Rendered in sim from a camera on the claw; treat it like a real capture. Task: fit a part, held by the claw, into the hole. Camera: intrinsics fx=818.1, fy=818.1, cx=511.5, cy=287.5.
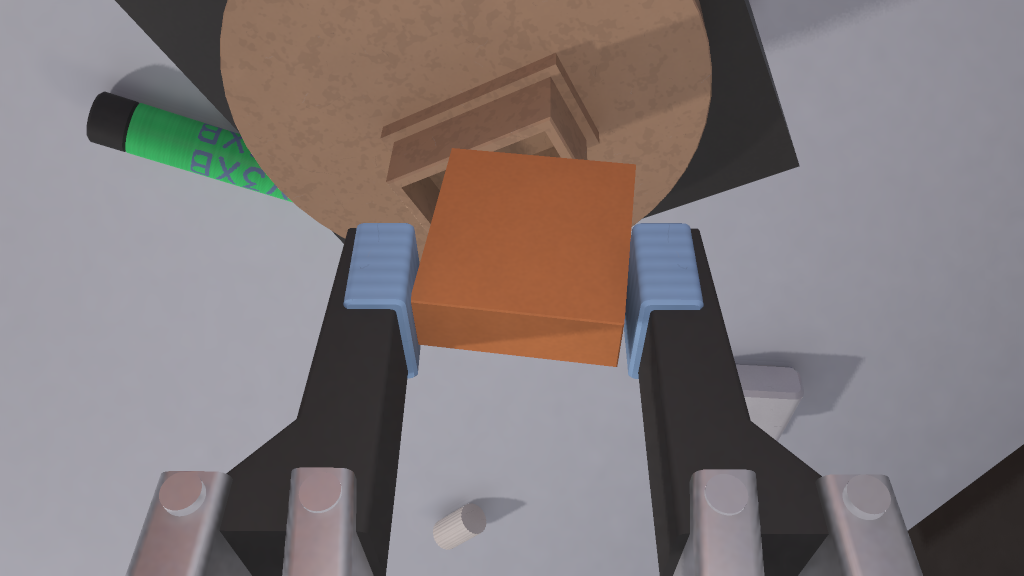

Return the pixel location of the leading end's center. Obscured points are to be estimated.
[542, 179]

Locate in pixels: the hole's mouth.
[486, 182]

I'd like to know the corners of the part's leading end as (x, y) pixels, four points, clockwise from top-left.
[452, 147], [636, 163], [629, 210], [456, 194]

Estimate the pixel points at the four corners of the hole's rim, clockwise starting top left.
[401, 187], [544, 131], [573, 178], [434, 228]

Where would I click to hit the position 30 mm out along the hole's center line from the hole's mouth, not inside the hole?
[476, 301]

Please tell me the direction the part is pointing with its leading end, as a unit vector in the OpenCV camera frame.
[0.14, -0.78, 0.61]

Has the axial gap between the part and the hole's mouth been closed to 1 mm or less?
no

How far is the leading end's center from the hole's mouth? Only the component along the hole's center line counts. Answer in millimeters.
17.1 mm

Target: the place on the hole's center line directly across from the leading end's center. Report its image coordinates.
[481, 246]

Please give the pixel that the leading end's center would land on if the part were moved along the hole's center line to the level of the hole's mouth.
[543, 116]

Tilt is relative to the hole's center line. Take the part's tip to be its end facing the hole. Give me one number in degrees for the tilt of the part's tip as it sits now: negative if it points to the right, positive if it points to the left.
-6°

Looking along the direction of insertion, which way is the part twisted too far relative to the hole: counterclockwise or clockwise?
clockwise

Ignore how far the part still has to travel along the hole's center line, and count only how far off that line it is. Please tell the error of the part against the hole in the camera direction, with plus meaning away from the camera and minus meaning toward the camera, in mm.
-16.3 mm

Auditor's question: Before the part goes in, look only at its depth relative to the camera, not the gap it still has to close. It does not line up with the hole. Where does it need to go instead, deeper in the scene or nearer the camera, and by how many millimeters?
Deeper in the scene, 16.3 mm

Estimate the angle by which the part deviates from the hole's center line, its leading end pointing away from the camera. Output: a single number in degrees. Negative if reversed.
-4

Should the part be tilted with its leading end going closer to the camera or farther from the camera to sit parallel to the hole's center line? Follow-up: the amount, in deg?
farther, 4°
